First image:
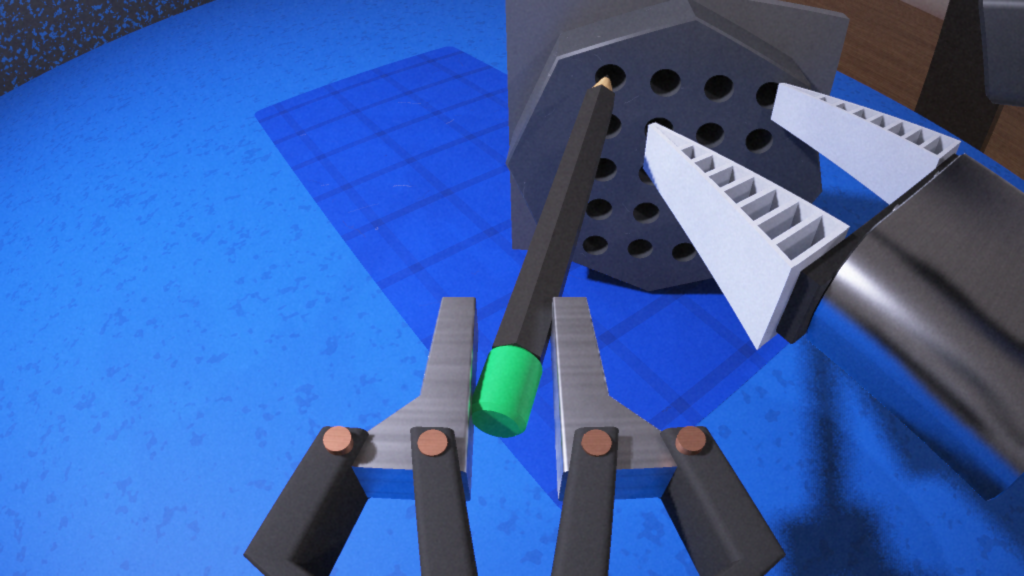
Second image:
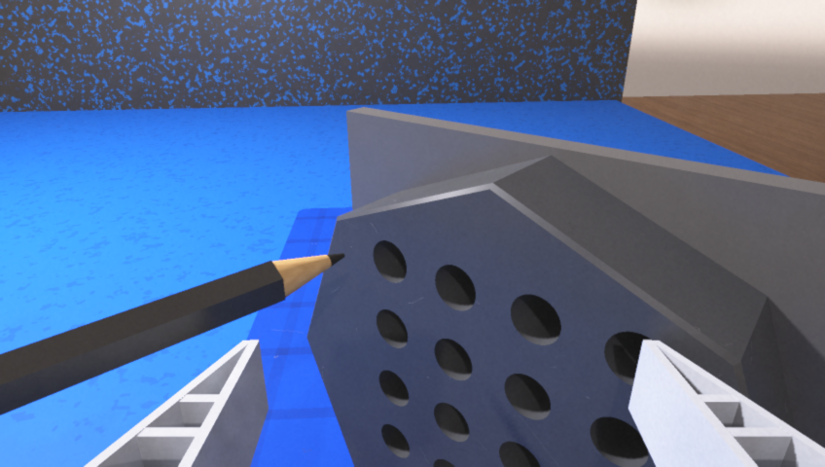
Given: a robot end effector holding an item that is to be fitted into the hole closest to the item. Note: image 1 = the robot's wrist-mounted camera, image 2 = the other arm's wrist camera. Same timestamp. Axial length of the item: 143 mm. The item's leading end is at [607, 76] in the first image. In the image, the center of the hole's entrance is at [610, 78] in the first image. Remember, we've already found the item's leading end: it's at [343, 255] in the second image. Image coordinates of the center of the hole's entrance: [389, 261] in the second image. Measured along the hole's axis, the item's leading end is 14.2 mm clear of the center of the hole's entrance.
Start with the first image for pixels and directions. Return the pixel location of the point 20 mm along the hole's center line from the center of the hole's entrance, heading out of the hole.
[611, 100]
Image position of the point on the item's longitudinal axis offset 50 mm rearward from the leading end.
[585, 144]
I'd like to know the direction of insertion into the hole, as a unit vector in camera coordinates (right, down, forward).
[0.12, -0.71, 0.70]
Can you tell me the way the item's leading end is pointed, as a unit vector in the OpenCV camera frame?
[0.26, -0.69, 0.68]
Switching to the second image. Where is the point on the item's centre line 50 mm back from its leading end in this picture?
[122, 338]
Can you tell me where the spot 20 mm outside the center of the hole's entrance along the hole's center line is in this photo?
[333, 291]
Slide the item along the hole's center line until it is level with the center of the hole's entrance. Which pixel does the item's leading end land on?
[383, 236]
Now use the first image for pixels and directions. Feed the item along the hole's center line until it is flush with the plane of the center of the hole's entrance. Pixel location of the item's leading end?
[606, 61]
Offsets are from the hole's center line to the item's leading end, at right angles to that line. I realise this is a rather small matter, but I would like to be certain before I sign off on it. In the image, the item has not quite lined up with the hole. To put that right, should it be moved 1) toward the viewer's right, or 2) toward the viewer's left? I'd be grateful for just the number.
1
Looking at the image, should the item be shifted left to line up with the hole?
No
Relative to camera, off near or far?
Near
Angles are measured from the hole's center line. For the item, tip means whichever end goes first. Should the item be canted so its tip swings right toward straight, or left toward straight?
Left
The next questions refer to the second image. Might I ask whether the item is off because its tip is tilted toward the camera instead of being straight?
Yes
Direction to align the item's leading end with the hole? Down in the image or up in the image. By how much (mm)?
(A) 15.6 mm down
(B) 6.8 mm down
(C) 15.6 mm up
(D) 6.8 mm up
B
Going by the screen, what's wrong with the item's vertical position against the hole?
It's high
